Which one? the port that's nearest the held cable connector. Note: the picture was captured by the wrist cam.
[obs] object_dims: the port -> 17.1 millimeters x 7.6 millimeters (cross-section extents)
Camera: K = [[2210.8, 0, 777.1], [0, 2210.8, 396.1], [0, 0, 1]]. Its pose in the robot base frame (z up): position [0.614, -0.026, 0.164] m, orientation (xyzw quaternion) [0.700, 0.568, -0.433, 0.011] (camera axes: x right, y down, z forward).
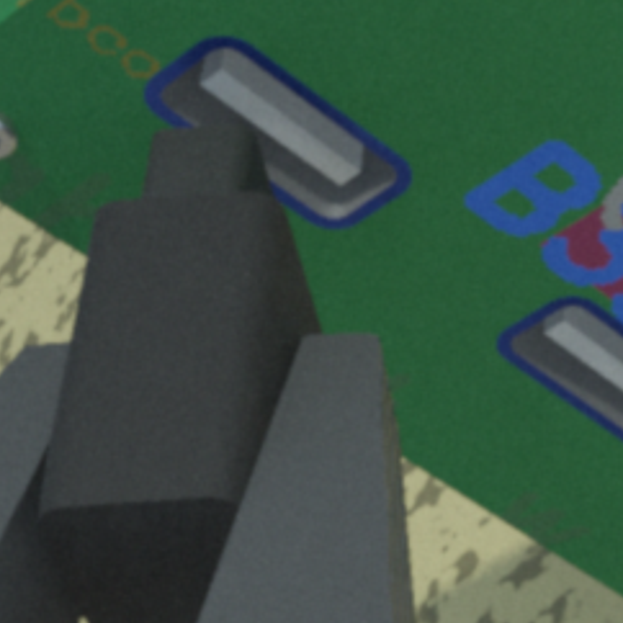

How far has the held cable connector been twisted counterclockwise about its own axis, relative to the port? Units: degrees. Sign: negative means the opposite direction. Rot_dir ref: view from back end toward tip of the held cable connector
-36
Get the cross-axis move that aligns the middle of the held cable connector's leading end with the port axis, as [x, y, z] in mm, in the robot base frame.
[-0.4, 3.9, -0.8]
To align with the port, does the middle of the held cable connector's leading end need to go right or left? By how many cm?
right, 0.29 cm
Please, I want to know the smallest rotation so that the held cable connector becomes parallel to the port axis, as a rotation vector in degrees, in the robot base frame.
[0, 0, 0]
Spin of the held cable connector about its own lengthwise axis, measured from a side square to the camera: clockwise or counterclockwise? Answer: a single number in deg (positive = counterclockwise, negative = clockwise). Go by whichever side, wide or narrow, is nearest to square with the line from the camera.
19
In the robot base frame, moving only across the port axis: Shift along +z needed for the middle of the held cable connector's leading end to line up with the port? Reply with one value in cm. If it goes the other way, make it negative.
-0.08
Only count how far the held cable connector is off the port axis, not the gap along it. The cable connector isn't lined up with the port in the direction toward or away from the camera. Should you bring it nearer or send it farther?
Nearer
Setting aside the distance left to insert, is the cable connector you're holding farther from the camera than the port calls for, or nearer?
Farther
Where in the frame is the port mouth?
(281, 136)
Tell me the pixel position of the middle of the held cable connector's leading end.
(228, 209)
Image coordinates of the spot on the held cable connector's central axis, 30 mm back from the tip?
(178, 553)
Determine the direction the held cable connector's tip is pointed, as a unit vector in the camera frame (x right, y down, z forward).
[-0.05, -0.77, 0.64]
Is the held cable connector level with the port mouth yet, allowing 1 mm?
no
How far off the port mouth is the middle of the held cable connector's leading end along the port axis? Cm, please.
0.53 cm
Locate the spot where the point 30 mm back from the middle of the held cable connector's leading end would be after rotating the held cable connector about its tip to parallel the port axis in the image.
(178, 553)
